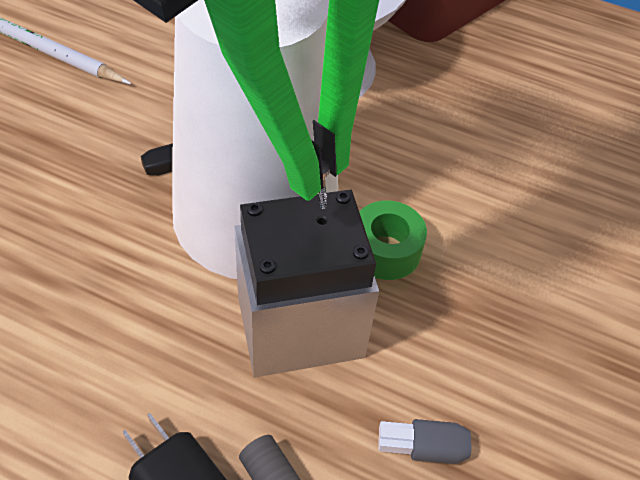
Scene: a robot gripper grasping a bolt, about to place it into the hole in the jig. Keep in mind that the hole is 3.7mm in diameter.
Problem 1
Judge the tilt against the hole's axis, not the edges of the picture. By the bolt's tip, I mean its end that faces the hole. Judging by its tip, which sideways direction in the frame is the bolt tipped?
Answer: Right
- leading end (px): (323, 206)
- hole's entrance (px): (322, 220)
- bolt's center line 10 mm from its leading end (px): (322, 192)
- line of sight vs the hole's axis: 39.2°
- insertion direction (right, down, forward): [-0.06, 0.61, 0.79]
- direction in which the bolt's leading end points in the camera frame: [0.05, 0.53, 0.85]
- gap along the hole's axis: 9.5 mm
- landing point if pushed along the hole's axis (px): (322, 220)
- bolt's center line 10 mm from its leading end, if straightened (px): (325, 190)
